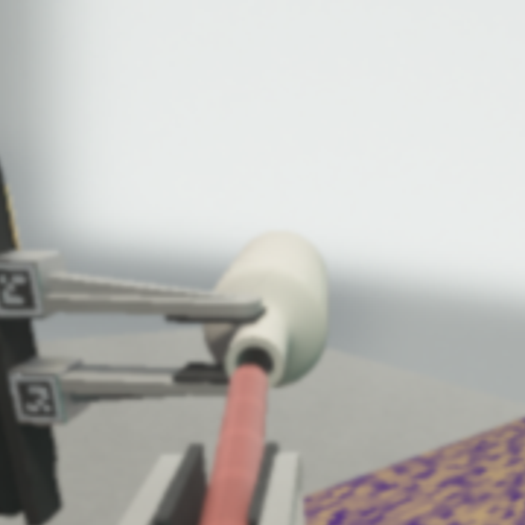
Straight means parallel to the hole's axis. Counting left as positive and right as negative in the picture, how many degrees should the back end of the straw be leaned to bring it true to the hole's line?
3°
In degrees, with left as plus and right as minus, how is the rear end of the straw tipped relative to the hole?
-3°
